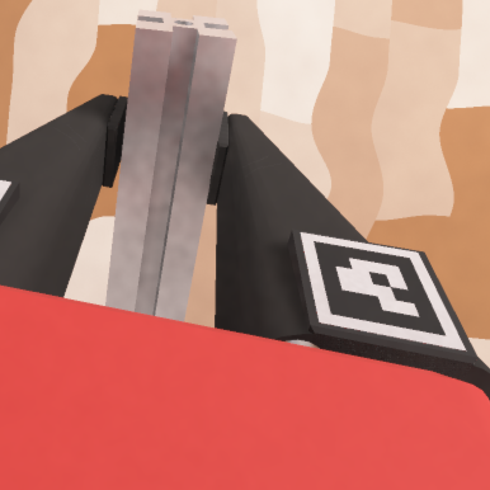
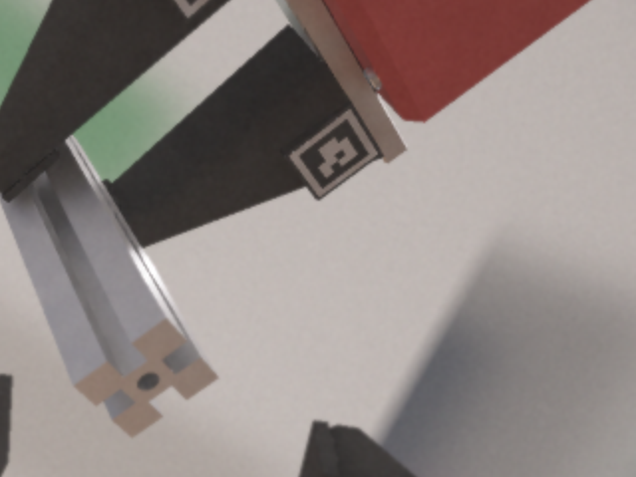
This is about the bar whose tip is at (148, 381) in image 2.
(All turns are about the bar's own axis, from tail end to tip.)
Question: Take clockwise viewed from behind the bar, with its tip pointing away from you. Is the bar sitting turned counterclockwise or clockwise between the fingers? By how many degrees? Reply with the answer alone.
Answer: 5° counterclockwise
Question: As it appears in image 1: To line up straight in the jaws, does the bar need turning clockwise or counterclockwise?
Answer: Clockwise
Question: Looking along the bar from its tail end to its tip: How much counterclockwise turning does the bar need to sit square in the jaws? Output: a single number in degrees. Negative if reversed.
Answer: -5
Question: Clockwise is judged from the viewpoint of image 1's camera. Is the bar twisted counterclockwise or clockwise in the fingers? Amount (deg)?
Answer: 5° counterclockwise
